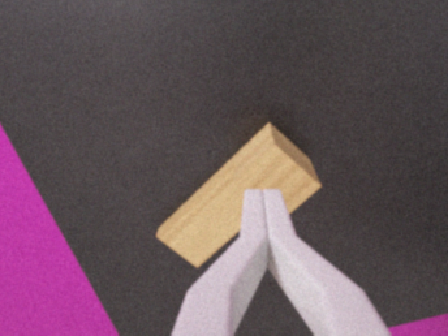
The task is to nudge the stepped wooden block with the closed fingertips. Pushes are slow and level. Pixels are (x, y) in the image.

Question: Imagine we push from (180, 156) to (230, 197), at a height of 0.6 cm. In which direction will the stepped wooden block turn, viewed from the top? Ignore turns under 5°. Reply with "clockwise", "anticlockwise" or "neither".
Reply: anticlockwise
